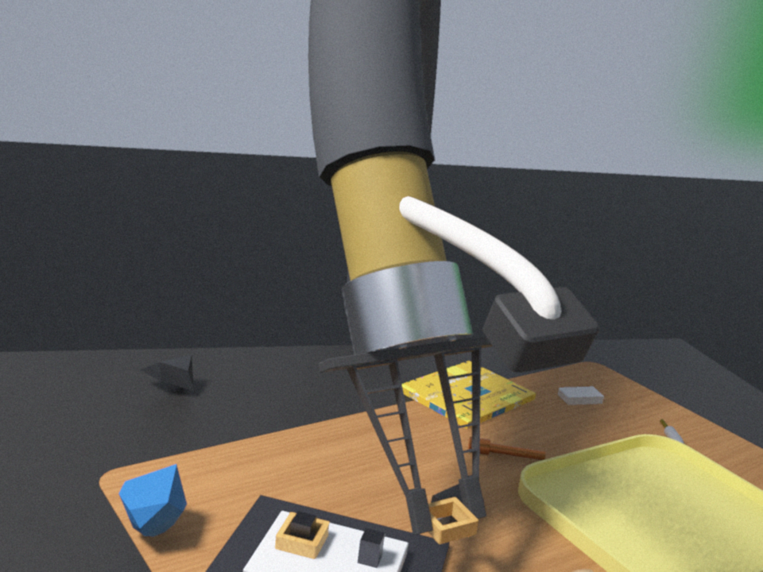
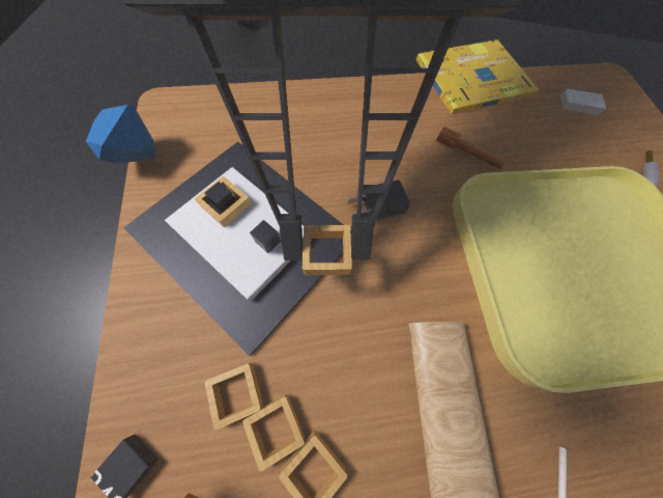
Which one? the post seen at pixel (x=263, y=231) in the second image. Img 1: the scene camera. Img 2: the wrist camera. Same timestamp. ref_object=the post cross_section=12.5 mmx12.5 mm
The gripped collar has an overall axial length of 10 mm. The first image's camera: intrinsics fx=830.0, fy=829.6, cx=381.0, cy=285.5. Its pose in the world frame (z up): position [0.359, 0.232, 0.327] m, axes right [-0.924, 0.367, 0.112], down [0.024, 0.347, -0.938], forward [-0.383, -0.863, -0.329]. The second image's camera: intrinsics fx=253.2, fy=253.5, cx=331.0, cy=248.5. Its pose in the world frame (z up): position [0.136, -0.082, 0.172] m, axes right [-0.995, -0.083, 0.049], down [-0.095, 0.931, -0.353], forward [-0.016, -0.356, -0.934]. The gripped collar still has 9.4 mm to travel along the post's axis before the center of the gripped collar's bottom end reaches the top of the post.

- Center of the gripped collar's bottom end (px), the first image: (446, 527)
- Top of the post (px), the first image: (372, 536)
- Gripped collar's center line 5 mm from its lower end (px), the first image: (447, 520)
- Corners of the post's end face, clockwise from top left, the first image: (365, 527), (385, 532), (380, 544), (359, 539)
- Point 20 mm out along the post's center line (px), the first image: (376, 507)
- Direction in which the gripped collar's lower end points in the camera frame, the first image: [-0.06, 0.95, 0.32]
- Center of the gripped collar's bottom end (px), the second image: (327, 253)
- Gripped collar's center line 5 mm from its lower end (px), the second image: (327, 249)
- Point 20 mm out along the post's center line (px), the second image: (256, 217)
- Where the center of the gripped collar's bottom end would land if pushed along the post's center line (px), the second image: (326, 258)
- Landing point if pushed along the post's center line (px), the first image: (444, 540)
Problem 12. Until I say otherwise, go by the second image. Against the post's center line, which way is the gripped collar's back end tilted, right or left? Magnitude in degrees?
2° left
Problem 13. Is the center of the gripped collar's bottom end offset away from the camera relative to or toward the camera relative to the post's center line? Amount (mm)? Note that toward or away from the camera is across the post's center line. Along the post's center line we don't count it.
26.9 mm toward
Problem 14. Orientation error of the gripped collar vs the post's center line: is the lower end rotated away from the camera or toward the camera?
Toward
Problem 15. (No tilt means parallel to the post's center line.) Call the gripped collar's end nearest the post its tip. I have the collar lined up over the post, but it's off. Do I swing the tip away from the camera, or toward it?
Away from the camera.
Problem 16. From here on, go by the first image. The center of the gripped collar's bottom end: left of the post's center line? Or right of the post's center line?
Right
